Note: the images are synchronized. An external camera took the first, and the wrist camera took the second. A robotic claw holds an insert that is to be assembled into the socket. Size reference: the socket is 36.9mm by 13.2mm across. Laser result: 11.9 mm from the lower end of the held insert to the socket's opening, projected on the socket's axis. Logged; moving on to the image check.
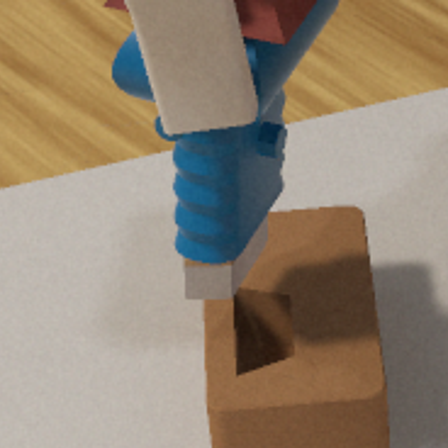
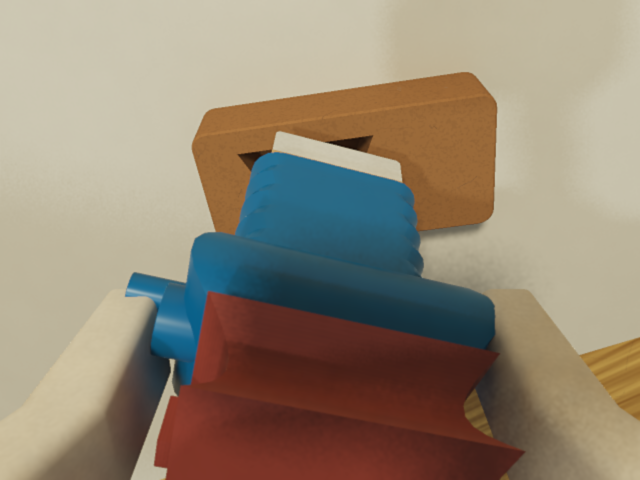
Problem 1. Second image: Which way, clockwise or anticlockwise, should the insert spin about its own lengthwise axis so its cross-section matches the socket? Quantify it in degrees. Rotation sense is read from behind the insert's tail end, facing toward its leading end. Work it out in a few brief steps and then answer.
Across its leading end, its midline runs from (278, 147) to (388, 175)
Matched to the socket, that would run from (278, 167) to (391, 155)
So it's rolled about 23° clockwise
Final answer: Anticlockwise, 23°
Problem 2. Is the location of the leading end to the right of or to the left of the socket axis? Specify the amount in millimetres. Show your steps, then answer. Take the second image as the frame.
Leading end at (334, 161), socket at (308, 166)
Gap along the axis ≈ 11.9 mm
Pushed straight in, it lands at (332, 142)
Its miss has a component of 24.8 px to the right
Scale that way ≈ 3.69 px/mm
Offset = 24.8 / 3.69 = 6.7 mm
Final answer: Right, 6.7 mm
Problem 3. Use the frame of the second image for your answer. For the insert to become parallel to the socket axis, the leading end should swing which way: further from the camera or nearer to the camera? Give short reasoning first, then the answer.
If it were straight, the insert would be seen about 25° from end-on
It's seen about 31° from end-on
Its tail end leans 31 - 25 = 6° further from the camera, so its leading end points nearer to the camera
Final answer: Further
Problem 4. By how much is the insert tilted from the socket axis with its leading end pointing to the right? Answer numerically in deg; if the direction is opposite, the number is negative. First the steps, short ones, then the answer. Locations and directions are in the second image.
Leading end at (334, 161)
50 mm back along its center line: (326, 306)
If it were straight, that would be at (345, 285)
The difference has a component of 19.2 px to the left
At about 5.64 px/mm, that's 19.2 / 5.64 = 3.4 mm
Its tail end leans asin(3.4 / 50) = 4° that way, so its leading end points to the right
Final answer: +4
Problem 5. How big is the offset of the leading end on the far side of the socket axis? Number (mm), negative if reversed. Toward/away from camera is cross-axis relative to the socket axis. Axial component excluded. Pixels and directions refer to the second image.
-6.9
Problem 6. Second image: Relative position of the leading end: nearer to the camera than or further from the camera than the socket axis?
Nearer
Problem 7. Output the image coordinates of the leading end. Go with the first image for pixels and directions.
(230, 267)
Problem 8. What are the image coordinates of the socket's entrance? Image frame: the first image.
(263, 327)
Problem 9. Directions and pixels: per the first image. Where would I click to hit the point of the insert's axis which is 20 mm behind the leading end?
(230, 192)
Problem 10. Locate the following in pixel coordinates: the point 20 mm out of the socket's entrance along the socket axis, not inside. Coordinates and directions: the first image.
(255, 251)
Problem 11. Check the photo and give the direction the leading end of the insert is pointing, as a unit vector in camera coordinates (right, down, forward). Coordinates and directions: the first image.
[-0.02, 0.69, 0.73]
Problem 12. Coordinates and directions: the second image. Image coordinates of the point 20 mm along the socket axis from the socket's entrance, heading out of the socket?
(308, 202)
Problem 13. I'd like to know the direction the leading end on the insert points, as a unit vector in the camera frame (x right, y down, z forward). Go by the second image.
[0.05, -0.63, 0.77]
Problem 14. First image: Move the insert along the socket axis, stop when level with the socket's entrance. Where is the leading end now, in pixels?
(235, 312)
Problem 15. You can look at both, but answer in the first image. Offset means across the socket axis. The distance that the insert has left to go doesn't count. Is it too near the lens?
No
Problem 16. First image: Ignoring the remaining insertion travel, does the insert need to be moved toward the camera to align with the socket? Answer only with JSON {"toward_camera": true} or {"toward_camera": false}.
{"toward_camera": true}
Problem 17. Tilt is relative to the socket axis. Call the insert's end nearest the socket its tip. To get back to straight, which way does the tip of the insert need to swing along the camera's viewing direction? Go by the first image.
Toward the camera
